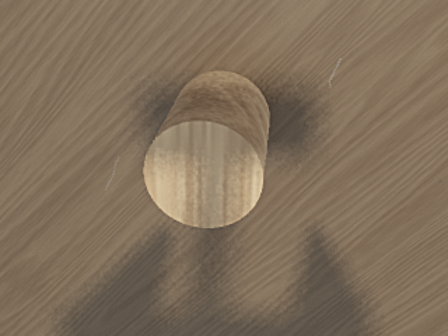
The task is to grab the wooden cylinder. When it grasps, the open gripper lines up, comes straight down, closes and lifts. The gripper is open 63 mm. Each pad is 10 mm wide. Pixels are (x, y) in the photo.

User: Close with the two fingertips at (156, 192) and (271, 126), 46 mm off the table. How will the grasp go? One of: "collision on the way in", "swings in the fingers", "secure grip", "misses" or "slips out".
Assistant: secure grip
